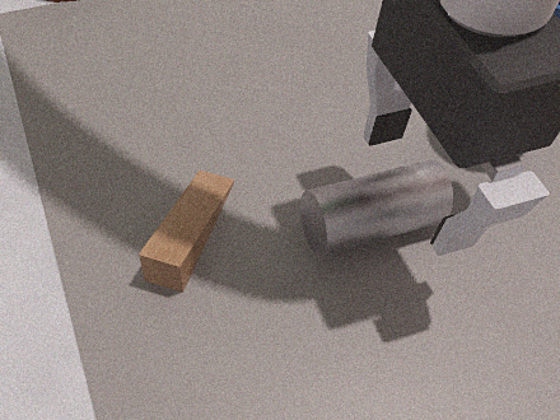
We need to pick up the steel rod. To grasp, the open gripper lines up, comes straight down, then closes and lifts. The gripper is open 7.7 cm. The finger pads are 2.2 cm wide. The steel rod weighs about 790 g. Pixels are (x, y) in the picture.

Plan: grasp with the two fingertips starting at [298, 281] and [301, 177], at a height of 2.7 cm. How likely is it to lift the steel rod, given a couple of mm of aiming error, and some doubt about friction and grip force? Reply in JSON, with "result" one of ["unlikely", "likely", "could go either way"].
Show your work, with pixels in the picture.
Way in: clear.
The fingers overlap it by 1.2 cm from their tips.
They meet a corner or a slope.
That's too steep for friction to hold.
Answer: {"result": "unlikely"}
